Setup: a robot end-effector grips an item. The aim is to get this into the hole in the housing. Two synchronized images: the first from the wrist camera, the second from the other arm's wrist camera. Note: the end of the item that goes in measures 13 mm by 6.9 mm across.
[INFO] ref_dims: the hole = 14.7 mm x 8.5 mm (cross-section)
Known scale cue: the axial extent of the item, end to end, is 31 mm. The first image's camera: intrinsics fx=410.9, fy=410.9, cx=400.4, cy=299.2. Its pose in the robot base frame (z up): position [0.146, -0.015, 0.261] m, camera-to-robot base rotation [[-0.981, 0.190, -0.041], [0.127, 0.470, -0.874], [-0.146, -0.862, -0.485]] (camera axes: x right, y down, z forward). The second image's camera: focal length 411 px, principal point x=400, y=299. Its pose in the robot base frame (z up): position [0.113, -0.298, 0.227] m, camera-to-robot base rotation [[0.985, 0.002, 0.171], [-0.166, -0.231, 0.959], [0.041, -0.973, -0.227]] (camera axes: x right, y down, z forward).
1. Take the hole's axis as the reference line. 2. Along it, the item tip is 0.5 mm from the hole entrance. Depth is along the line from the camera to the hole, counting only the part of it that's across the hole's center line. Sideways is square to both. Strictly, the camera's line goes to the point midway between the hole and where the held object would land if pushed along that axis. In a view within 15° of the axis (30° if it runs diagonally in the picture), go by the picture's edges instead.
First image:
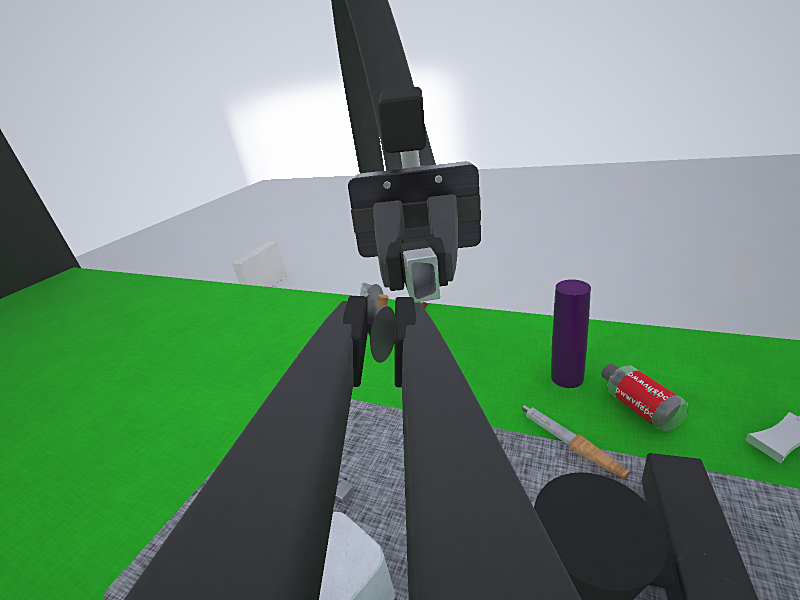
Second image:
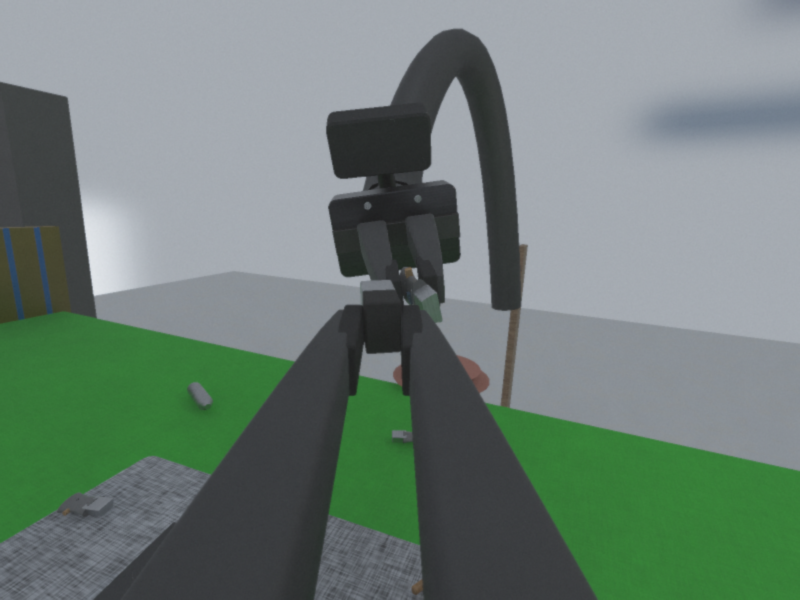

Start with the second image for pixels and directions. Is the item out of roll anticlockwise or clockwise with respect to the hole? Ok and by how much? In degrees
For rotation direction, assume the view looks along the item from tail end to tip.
14.4° clockwise

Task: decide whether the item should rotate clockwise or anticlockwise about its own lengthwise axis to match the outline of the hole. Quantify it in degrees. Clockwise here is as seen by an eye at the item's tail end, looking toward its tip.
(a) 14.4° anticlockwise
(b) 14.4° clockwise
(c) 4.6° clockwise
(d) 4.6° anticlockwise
a

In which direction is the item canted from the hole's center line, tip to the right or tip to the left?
Right

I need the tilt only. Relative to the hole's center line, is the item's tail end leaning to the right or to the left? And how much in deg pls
6.0° left

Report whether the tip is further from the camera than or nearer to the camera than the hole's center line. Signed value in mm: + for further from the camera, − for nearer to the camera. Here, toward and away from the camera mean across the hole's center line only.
12.8

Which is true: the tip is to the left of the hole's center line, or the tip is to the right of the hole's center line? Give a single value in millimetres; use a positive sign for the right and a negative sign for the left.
17.8

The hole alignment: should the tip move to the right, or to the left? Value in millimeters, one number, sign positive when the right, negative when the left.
-17.8

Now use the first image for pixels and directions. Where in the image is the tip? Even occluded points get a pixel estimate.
x=368, y=298

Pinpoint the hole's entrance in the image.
x=424, y=279

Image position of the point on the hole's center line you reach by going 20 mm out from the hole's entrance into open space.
x=433, y=300

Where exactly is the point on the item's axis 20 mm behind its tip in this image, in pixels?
x=377, y=321

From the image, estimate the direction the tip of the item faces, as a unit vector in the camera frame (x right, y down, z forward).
[-0.22, -0.37, 0.90]

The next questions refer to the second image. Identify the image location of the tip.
x=432, y=310

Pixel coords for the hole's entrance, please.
x=375, y=302

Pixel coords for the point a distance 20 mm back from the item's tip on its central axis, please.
x=416, y=294

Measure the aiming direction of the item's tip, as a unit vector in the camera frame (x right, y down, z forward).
[0.27, 0.32, -0.91]

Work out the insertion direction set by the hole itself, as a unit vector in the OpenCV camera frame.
[0.16, 0.33, -0.93]

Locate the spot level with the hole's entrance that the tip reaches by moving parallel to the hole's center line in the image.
x=432, y=310

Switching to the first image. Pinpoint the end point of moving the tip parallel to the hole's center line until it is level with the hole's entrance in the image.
x=368, y=298

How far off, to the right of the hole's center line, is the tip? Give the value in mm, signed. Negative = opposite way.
-21.9

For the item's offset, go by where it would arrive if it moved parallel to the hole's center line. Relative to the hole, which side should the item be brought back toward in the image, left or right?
Right

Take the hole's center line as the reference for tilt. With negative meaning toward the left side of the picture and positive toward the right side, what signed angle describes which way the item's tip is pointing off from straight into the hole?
-6.2°

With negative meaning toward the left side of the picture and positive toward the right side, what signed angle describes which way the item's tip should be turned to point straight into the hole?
+6.2°
